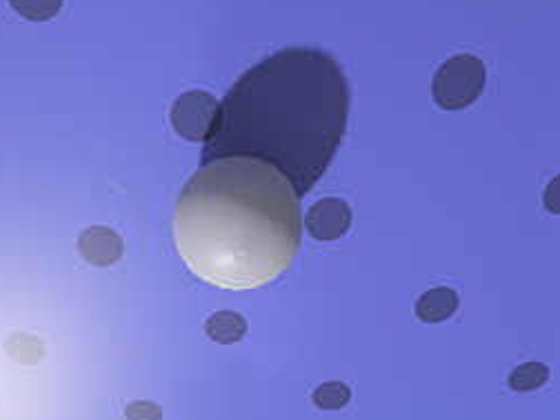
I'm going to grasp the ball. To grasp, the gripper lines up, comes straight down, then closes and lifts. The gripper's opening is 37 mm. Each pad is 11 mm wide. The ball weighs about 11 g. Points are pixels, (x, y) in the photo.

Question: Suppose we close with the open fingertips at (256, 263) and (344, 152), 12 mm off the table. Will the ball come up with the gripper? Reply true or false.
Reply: false
